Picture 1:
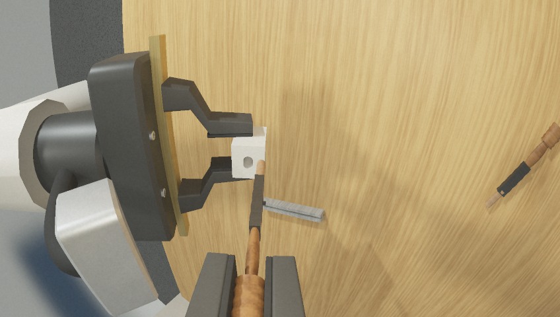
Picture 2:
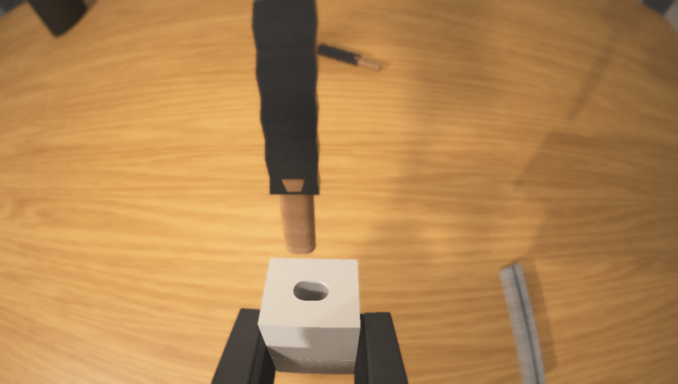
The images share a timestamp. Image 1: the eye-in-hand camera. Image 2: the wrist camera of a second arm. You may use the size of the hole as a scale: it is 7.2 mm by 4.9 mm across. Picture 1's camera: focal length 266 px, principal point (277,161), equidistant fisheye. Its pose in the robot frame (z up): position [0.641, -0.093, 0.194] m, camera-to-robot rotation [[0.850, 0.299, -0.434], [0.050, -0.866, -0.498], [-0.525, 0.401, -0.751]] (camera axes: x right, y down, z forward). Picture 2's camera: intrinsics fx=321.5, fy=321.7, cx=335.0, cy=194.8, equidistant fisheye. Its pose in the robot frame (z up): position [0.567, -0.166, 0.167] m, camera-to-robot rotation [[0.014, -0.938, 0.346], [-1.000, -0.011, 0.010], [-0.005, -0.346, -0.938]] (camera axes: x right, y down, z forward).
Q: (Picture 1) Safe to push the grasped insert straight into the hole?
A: Not yet. Move the grasped insert 7 mm to the left and 3 mm away from the viewer. Then guide it straight in.
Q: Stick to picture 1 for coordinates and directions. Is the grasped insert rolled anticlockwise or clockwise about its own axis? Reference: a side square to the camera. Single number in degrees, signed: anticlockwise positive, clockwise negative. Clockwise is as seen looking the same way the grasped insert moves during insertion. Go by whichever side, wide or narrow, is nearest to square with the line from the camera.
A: 4
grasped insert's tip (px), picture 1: (261,164)
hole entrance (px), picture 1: (248,162)
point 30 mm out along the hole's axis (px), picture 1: (241,199)
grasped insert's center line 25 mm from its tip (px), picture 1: (258,197)
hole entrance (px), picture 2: (311,290)
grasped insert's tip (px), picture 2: (300,246)
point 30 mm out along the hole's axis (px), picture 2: (300,160)
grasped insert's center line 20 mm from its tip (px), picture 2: (293,162)
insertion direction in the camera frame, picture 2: [0.00, 0.79, 0.61]
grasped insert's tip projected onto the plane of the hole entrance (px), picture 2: (302,264)
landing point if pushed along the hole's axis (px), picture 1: (261,159)
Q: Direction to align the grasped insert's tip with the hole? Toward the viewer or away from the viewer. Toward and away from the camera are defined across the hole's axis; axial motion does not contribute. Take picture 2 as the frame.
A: toward
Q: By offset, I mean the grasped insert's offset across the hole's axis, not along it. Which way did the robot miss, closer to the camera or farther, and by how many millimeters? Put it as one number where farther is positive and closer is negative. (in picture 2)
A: +7 mm
